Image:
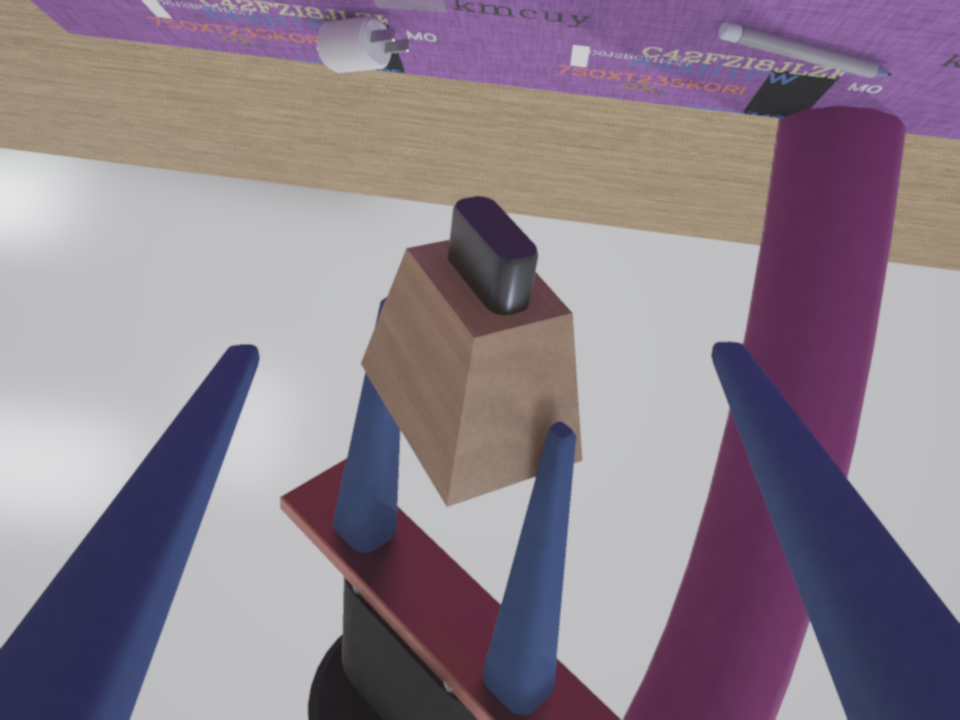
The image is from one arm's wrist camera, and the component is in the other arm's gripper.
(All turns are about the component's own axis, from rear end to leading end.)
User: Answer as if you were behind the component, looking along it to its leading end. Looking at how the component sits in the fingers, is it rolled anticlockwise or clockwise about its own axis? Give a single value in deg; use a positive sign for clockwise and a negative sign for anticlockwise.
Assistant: -16
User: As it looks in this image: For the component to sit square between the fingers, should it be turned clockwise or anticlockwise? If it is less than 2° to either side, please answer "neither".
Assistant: anticlockwise
